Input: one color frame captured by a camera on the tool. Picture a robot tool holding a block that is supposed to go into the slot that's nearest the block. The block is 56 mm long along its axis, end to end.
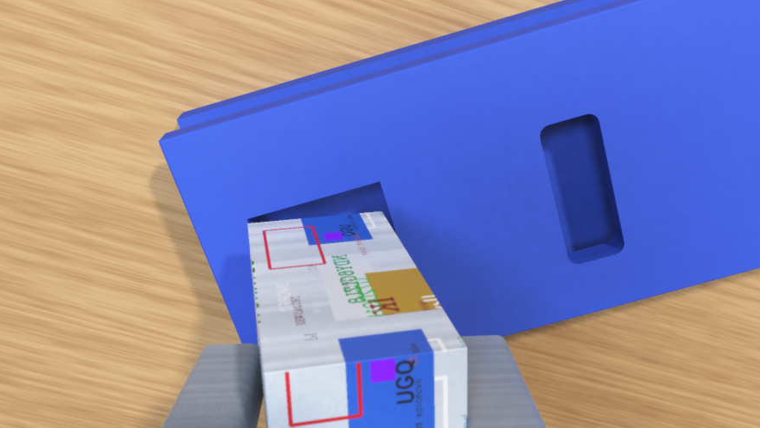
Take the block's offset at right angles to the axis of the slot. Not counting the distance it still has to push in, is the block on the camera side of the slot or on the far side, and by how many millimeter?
On the camera side, 4.5 mm.
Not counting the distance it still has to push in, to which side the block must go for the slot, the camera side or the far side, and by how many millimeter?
To the far side, 4.5 mm.
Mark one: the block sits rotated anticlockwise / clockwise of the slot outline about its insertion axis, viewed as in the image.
clockwise
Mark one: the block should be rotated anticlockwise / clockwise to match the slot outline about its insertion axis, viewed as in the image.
anticlockwise
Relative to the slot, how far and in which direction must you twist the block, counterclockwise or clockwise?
Twist it 15.1° counterclockwise.
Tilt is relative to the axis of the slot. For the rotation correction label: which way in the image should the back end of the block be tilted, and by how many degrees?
Left, 9.5°
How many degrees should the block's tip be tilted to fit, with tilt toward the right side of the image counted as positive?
9.5°
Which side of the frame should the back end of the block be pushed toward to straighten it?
Left
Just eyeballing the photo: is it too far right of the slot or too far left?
It's too far left.
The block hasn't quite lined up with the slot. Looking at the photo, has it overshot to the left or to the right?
It has overshot to the left.
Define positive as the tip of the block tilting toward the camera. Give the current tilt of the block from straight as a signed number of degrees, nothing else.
-5.2
